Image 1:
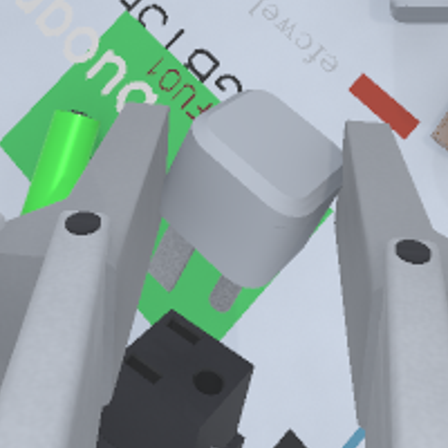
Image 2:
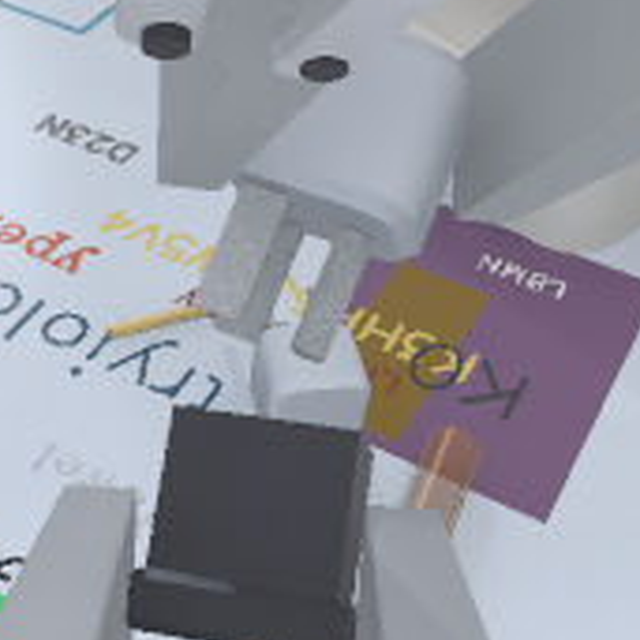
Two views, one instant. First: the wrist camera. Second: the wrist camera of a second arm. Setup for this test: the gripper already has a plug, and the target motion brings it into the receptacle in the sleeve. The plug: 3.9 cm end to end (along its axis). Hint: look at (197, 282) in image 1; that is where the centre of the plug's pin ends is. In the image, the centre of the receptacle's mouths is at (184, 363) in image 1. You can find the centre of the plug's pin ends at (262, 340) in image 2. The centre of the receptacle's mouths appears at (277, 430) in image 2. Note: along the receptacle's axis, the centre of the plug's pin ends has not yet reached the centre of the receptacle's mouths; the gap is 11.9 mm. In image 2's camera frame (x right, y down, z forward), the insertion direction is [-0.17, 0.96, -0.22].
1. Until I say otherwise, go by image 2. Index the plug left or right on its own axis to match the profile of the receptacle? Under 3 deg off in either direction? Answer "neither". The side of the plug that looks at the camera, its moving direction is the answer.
neither
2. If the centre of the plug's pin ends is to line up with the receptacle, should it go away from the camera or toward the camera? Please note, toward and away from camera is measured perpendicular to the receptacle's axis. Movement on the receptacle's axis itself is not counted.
Toward
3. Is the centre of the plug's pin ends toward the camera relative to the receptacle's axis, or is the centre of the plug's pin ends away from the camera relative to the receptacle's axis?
Away
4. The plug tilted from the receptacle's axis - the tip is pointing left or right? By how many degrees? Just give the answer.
Left, 13.5 deg
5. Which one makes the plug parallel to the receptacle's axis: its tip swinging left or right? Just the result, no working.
Right
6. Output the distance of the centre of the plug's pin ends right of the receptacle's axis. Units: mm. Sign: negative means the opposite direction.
-3.5
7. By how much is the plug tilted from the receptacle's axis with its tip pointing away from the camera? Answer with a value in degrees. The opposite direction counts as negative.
3.4
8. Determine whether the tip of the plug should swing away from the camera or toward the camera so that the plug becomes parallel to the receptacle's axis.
Toward
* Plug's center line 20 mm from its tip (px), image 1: (235, 213)
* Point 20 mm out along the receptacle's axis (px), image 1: (204, 280)
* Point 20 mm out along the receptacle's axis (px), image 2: (303, 266)
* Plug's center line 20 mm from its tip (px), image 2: (323, 195)
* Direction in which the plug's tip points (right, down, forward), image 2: [-0.39, 0.91, -0.13]
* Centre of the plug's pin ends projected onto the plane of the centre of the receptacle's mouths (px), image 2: (247, 434)
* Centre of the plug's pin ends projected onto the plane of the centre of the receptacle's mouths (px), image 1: (186, 328)
